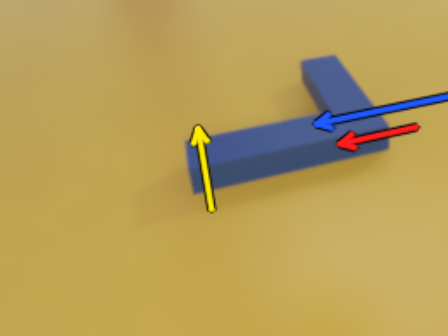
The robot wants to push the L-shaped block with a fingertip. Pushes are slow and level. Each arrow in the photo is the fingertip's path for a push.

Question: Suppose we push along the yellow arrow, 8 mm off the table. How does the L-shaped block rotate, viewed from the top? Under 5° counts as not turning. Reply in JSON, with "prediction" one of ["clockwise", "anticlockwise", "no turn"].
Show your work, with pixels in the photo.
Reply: The push goes from [211, 209] to [198, 128].
In the photo, it goes mostly up.
The center of mass is at [308, 122].
The push's line passes left of the center of mass.
Pushing up, left of the center of mass, turns it clockwise.
Answer: {"prediction": "clockwise"}
